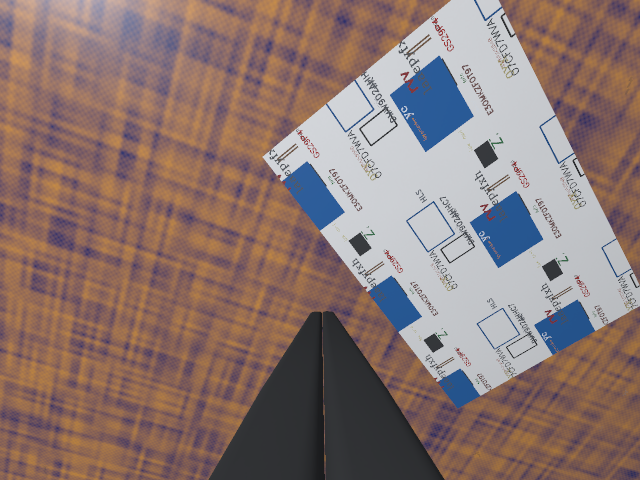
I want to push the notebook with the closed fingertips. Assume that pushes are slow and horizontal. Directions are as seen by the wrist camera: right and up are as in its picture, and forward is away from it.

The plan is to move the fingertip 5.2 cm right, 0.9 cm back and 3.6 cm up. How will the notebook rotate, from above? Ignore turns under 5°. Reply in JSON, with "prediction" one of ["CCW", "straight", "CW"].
{"prediction": "straight"}

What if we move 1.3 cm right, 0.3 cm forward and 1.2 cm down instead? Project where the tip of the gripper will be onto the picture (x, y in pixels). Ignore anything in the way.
[349, 339]

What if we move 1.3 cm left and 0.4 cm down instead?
[294, 323]

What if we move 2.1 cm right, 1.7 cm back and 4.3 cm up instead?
[375, 221]
